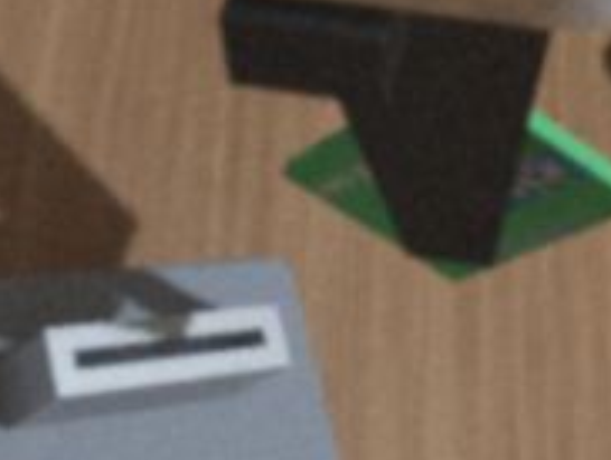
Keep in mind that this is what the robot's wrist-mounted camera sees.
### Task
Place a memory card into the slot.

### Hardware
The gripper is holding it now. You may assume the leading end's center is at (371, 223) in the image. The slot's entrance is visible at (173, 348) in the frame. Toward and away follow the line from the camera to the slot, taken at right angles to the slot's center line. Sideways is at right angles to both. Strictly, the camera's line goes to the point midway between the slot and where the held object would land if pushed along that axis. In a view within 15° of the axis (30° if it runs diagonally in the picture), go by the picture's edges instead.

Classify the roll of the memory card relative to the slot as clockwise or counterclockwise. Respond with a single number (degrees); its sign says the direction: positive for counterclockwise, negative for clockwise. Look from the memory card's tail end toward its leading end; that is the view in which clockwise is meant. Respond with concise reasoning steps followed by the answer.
Across its leading end, its midline runs from (283, 167) to (455, 275)
Matched to the slot, that would run from (278, 231) to (457, 215)
So it's rolled about 35° clockwise
Answer: -35

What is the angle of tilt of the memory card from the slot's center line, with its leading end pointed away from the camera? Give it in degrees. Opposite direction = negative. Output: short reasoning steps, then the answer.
If it were straight, the memory card would be seen about 41° from end-on
It's seen about 37° from end-on
Its tail end leans 41 - 37 = 4° closer to the camera, so its leading end points farther from the camera
Answer: 4

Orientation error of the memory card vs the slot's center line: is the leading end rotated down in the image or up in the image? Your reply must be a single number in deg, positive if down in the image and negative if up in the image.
-4

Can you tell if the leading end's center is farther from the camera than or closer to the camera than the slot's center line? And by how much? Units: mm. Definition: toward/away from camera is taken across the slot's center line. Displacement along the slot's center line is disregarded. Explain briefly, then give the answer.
Leading end at (371, 223), slot at (173, 348)
Gap along the axis ≈ 20.4 mm
Pushed straight in, it lands at (276, 284)
Its miss has a component of 120.6 px farther from the camera
Scale that way ≈ 7.27 px/mm
Offset = 120.6 / 7.27 = 16.6 mm
Answer: Farther, 16.6 mm
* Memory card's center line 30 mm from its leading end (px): (542, 140)
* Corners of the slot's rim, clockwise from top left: (71, 349), (263, 326), (268, 346), (75, 371)
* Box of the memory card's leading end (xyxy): [280, 159, 458, 283]
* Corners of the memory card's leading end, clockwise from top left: (286, 159), (458, 267), (453, 283), (280, 175)
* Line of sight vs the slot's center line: 33°
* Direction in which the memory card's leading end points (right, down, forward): [-0.59, 0.30, 0.75]
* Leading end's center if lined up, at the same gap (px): (267, 288)
